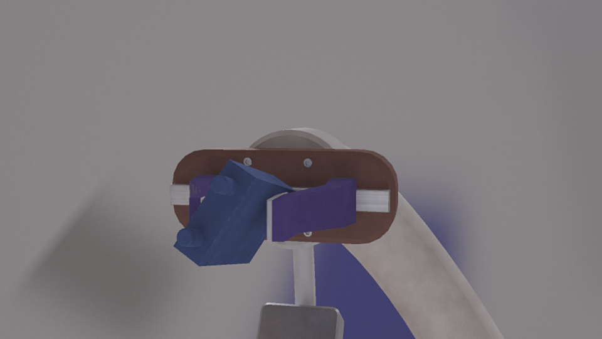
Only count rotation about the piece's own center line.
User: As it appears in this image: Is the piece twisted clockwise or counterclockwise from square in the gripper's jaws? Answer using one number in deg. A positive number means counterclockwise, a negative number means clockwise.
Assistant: -32

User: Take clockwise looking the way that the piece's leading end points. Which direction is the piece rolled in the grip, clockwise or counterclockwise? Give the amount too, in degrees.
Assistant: 32° counterclockwise
